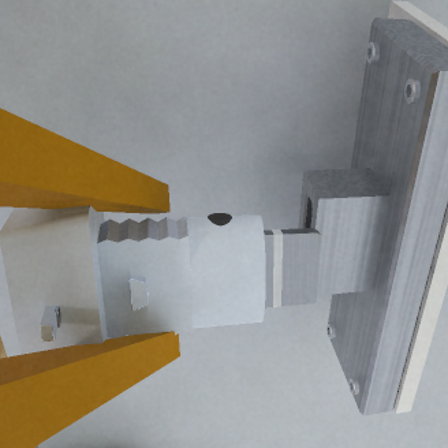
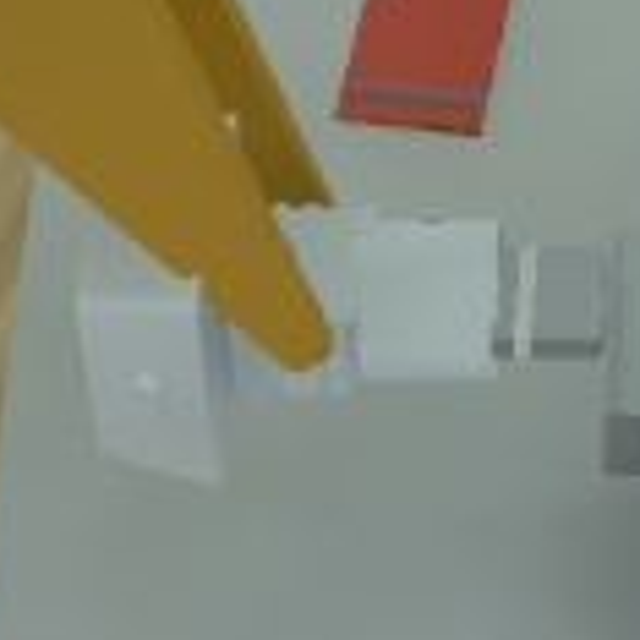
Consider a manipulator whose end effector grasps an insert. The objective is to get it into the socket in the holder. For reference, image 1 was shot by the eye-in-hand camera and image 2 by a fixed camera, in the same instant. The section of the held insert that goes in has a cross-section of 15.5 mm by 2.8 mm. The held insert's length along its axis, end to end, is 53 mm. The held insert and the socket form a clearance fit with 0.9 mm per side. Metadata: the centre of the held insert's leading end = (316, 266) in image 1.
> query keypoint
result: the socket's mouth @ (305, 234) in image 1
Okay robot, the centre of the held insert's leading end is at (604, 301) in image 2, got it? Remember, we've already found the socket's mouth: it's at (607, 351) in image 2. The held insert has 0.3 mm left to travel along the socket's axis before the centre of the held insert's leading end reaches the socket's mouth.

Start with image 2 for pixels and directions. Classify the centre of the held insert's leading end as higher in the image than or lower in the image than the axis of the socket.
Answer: higher
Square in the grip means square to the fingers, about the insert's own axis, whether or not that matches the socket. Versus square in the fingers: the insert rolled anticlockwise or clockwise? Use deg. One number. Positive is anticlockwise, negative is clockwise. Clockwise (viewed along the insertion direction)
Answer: -23.8
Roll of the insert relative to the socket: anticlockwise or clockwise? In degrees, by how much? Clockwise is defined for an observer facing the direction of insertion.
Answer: 13.3° anticlockwise
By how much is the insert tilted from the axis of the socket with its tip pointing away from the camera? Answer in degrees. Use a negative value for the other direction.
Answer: -1.3
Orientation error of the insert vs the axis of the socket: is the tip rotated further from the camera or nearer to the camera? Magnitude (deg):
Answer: 1.3° nearer
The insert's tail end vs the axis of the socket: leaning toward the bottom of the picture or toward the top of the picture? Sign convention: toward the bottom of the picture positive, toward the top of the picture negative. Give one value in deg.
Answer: 0.5
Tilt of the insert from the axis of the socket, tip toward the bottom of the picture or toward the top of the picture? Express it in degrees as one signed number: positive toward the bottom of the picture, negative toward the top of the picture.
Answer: -0.5
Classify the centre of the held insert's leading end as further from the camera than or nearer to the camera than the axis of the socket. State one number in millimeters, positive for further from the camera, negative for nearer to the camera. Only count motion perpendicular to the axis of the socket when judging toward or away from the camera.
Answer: -8.7
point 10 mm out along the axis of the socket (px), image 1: (259, 238)
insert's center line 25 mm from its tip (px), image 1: (188, 274)
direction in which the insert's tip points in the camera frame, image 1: [0.95, -0.07, 0.30]
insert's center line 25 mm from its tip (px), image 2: (369, 299)
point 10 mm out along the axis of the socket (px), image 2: (515, 350)
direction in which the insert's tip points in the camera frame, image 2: [1.00, 0.01, 0.00]
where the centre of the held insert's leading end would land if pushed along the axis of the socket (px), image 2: (606, 301)
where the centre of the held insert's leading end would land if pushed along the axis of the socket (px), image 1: (318, 266)
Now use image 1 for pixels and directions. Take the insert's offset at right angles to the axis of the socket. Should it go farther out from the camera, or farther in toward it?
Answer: Farther out from the camera, 7.8 mm.
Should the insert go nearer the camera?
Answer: No
